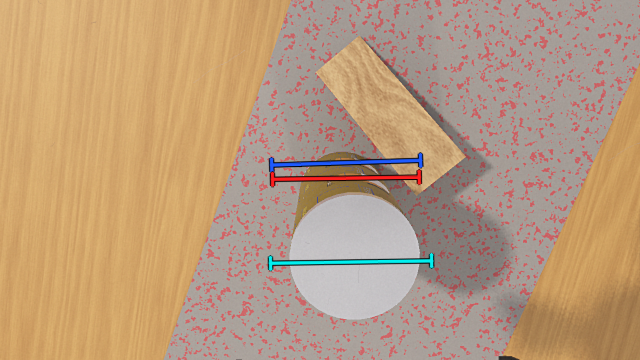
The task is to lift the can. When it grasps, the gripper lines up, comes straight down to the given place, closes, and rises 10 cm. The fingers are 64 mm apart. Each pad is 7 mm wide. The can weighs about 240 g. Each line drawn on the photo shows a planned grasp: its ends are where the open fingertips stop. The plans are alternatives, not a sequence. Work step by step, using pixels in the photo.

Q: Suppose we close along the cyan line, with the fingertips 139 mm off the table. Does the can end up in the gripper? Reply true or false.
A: Open fingertips: (270, 263) and (431, 260)
Way in: clear.
Between the pads: nothing. They close 5 mm short of it.
Answer: false

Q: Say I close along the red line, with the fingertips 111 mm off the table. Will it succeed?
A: Open fingertips: (272, 179) and (419, 177)
Way in: clear.
The fingers overlap it by 23 mm from their tips.
They meet a corner or a slope.
That's too steep for friction to hold.
Answer: No.
